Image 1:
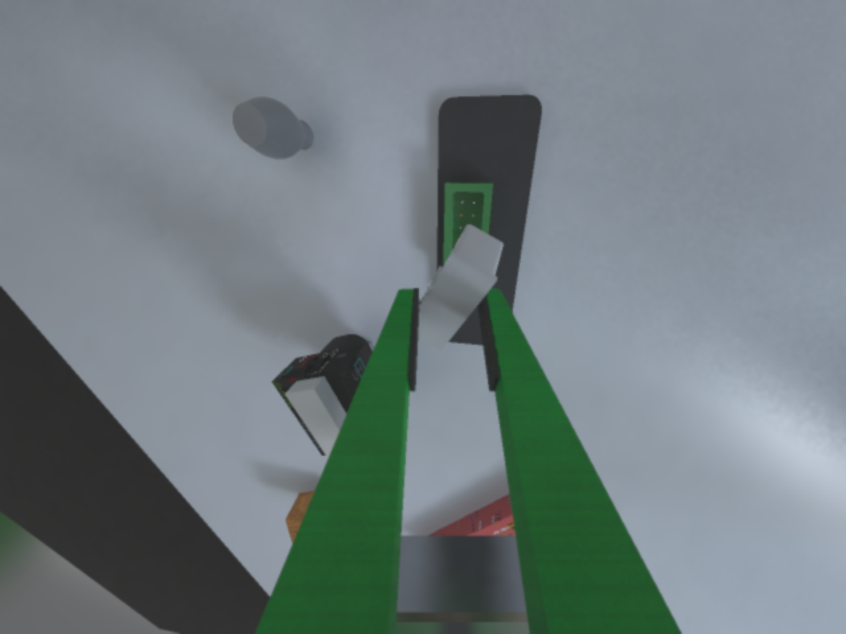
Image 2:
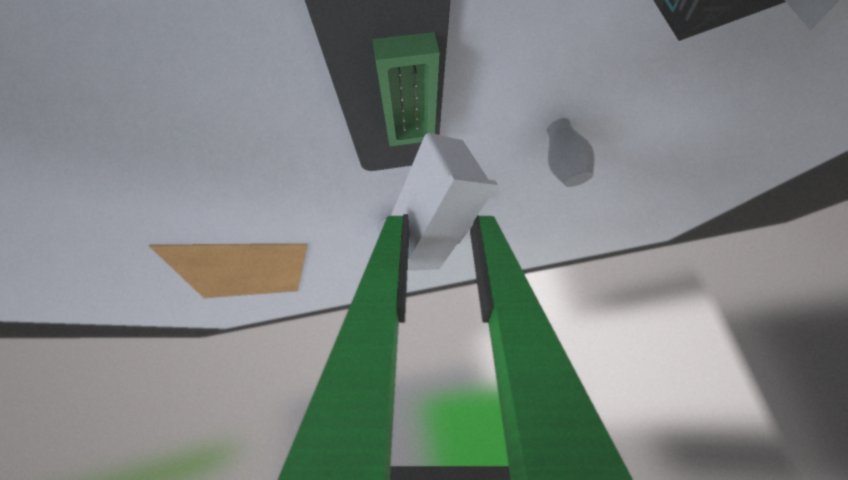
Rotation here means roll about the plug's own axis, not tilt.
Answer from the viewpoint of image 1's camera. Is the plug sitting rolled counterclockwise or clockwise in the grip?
clockwise
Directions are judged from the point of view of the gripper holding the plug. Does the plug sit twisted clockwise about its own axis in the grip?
yes
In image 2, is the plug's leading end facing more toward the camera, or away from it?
away
